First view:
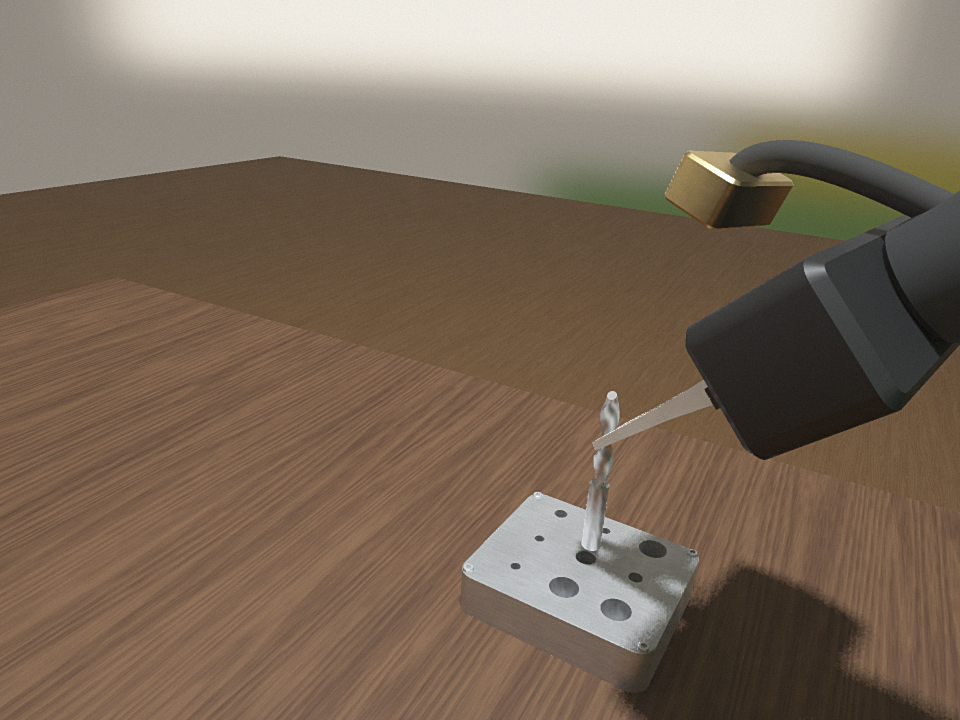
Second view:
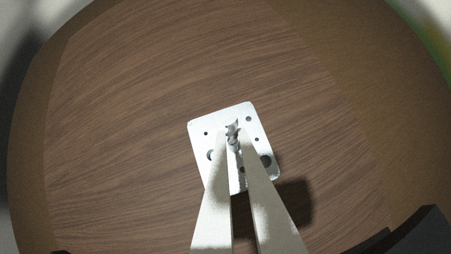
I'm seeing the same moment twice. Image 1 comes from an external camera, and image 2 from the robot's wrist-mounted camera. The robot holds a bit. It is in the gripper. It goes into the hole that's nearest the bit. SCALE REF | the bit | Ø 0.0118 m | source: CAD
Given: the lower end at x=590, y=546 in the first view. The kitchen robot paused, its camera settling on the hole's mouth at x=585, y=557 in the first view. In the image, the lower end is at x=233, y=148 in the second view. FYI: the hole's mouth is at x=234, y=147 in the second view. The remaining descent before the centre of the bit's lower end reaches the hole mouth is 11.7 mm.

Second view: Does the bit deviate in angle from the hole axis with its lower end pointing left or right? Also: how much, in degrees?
0 deg
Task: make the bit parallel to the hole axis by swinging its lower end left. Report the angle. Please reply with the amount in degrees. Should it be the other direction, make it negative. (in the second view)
0
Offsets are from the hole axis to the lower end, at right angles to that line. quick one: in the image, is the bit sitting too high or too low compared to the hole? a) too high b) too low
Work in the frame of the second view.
b
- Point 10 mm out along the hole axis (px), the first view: x=587, y=544
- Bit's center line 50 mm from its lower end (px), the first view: x=600, y=478
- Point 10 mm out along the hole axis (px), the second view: x=234, y=145
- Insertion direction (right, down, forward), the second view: [0.07, 0.31, 0.95]
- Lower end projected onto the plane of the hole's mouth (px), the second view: x=233, y=149
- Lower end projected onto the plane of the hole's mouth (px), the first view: x=588, y=561
